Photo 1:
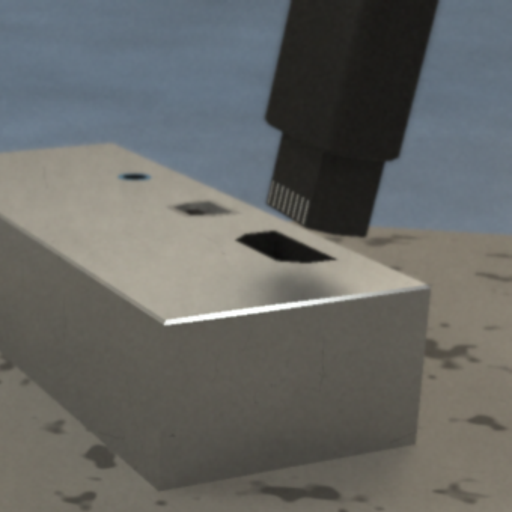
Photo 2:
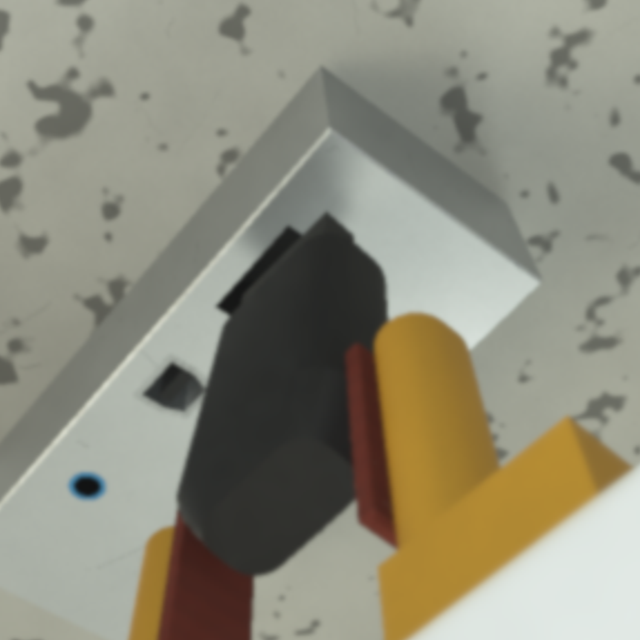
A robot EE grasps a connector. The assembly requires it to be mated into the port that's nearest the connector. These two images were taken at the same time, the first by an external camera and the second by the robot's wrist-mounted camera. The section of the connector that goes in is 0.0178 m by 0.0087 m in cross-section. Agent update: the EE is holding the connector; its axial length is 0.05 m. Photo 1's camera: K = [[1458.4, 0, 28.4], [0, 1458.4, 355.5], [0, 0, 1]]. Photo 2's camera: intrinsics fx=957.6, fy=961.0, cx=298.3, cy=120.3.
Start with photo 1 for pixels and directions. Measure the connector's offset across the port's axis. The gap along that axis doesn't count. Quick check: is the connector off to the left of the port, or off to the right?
It's off to the right.
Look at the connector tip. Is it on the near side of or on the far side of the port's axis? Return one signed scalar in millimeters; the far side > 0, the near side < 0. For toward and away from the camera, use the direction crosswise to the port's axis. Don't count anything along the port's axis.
-6
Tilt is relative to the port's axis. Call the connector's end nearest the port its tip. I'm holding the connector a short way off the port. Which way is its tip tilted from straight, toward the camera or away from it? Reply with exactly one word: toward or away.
toward
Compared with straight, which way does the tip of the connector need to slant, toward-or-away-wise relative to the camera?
Away from the camera
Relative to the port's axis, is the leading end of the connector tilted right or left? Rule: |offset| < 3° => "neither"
Left
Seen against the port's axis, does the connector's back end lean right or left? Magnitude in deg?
Right, 9°
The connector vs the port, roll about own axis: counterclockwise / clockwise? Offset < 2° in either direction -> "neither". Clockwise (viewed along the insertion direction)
Clockwise
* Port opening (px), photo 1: (280, 247)
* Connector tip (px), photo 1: (310, 218)
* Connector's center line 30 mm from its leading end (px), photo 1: (358, 15)
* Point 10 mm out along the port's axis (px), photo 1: (284, 183)
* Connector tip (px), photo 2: (306, 272)
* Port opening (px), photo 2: (274, 282)
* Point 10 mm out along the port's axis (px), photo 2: (275, 322)
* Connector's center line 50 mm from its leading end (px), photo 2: (279, 506)
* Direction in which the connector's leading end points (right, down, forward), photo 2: [0.06, -0.28, 0.96]
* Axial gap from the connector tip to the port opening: 6 mm
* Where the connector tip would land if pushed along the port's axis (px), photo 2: (305, 248)
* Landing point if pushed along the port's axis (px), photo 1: (307, 260)
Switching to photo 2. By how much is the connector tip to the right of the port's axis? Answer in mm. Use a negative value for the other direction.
5
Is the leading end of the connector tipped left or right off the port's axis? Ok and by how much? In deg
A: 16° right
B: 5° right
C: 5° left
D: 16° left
B
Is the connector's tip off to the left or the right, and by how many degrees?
The right, 5°
